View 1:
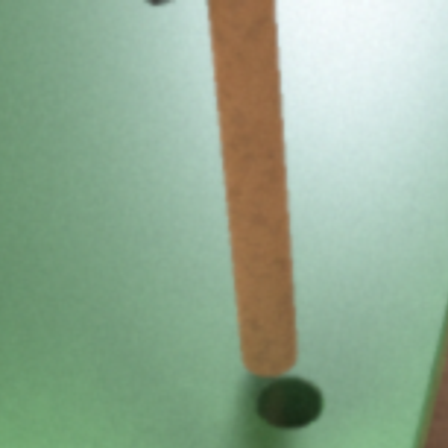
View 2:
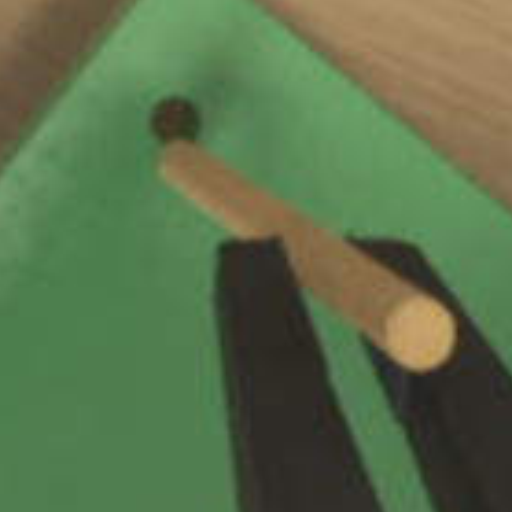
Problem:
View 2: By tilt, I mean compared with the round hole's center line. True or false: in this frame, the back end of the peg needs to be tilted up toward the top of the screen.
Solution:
True
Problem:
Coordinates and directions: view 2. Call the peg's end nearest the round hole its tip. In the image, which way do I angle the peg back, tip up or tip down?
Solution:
Tip down
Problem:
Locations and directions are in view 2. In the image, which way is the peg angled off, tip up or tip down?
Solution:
Tip up
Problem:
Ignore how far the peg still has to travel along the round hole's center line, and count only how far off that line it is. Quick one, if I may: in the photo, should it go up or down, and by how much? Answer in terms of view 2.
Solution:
Up, 4.2 mm
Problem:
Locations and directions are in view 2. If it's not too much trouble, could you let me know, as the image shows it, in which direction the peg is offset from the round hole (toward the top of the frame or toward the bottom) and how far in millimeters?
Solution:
Toward the bottom of the frame, 4.2 mm
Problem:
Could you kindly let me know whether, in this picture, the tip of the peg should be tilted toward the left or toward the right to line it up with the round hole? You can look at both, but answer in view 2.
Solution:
The tip should be tilted toward the right.
